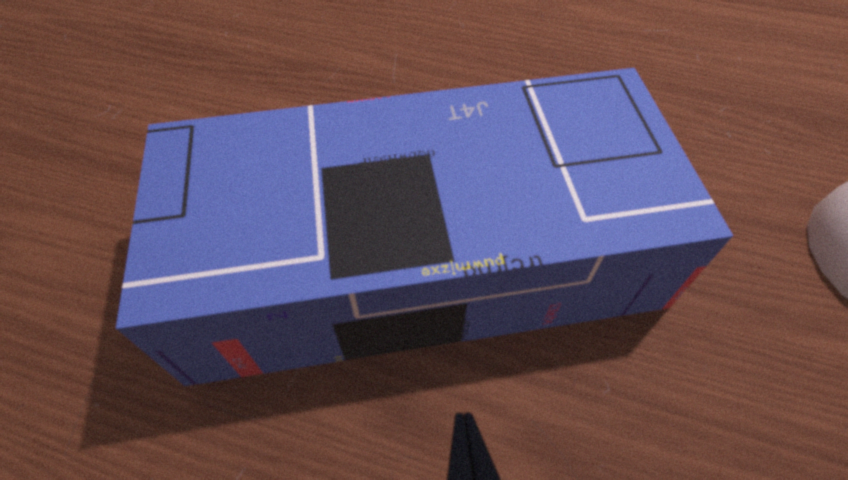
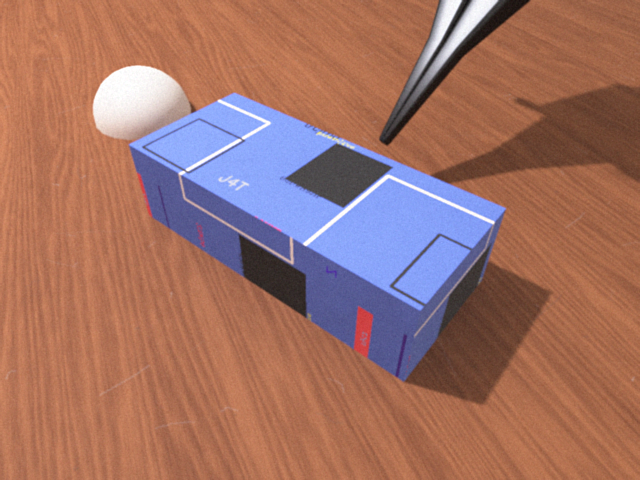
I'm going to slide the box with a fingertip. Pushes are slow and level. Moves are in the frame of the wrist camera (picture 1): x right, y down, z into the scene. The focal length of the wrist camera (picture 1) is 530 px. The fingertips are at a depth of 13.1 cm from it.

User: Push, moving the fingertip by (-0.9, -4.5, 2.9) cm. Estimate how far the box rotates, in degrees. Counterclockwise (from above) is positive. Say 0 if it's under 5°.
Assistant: 0
